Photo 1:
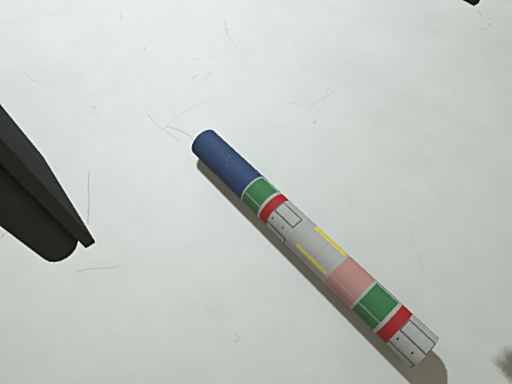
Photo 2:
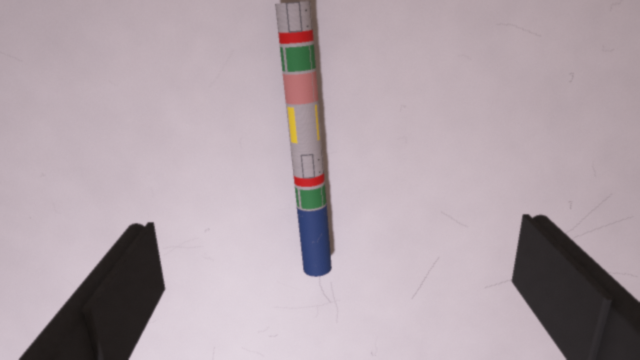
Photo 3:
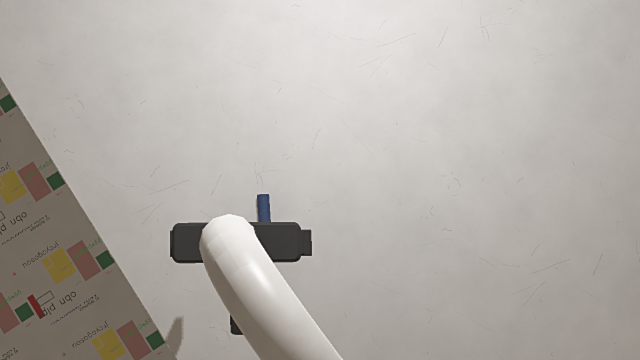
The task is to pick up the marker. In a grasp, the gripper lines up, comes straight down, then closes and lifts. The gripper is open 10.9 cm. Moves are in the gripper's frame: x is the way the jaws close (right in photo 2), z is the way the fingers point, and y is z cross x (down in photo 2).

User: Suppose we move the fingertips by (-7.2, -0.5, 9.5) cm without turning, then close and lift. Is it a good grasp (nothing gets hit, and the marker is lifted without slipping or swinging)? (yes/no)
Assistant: no

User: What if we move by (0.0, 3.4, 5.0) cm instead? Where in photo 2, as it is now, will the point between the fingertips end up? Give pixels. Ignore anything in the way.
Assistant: (333, 261)

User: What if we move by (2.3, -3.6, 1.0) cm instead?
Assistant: (412, 128)
